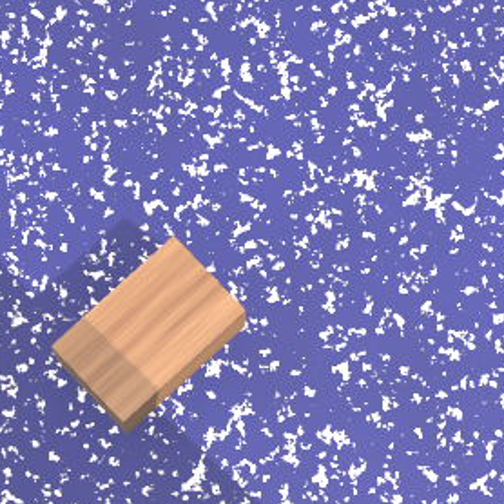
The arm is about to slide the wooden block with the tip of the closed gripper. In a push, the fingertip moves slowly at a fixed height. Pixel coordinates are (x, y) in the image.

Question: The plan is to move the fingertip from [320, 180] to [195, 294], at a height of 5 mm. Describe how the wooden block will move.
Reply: It slides along with almost no turn.
